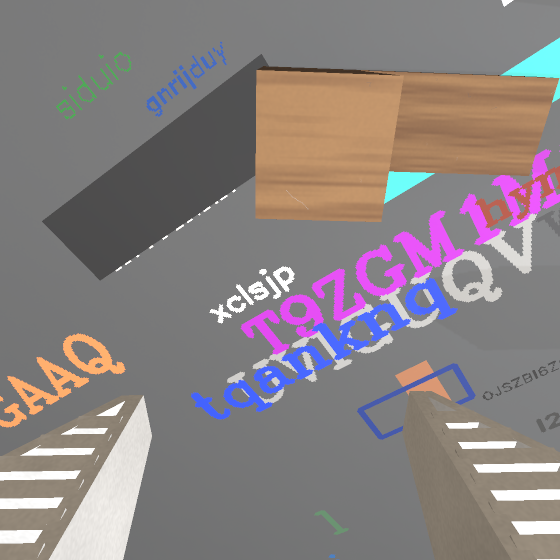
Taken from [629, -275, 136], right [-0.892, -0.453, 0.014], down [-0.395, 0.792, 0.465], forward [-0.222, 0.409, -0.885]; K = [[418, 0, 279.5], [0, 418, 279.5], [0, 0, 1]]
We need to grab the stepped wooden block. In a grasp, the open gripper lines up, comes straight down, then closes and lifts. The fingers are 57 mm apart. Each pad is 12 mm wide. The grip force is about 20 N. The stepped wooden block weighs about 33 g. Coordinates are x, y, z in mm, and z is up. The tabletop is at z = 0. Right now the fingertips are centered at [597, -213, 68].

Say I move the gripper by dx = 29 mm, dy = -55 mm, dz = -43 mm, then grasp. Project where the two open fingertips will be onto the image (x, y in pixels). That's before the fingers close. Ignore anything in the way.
[152, 95] and [387, 94]

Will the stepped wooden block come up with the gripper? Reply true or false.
true

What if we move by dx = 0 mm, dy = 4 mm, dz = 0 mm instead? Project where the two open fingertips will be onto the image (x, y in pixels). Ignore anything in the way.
[141, 428] and [394, 425]

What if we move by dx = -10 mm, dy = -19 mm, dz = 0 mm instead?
[224, 373] and [497, 369]
